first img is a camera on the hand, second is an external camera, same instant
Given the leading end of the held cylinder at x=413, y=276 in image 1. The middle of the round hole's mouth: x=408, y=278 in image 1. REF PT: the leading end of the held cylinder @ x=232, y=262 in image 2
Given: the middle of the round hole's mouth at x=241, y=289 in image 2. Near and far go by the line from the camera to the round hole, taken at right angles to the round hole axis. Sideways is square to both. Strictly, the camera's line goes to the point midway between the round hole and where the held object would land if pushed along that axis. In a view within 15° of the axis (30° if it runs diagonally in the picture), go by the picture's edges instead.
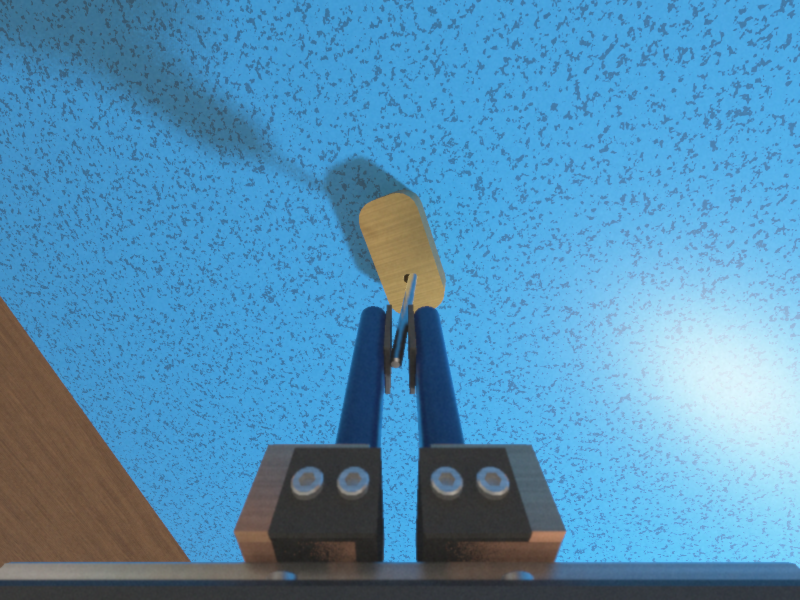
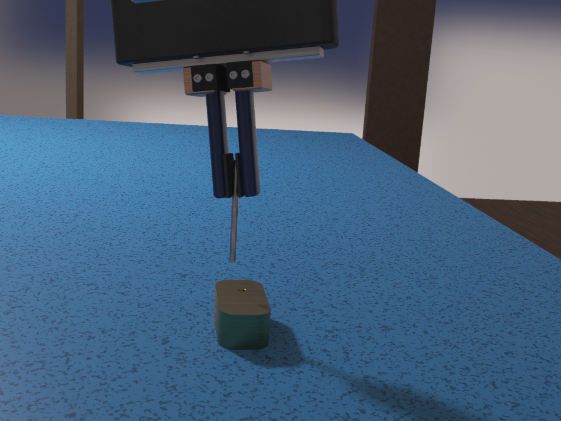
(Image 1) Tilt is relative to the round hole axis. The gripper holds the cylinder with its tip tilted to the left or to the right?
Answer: The tip is tilted to the left.
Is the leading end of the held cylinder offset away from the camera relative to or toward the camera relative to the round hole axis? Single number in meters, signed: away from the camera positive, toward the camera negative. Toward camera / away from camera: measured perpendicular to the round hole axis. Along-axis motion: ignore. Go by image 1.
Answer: -0.0103
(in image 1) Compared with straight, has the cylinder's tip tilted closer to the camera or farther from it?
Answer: Closer to the camera.
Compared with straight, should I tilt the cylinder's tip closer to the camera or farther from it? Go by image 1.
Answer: Farther from the camera.
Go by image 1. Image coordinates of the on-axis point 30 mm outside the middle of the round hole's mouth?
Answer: x=399, y=297
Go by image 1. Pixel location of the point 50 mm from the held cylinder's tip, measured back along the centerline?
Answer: x=402, y=330
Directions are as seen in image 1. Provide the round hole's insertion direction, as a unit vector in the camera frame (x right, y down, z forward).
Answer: [0.16, -0.36, 0.92]
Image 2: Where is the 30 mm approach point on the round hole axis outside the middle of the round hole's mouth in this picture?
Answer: x=243, y=249
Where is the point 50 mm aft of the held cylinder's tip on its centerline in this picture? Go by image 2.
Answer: x=235, y=189
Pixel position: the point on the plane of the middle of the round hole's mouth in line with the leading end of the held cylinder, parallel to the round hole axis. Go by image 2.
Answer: x=230, y=292
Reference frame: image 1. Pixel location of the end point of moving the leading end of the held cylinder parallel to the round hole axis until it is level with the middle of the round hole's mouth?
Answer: x=417, y=264
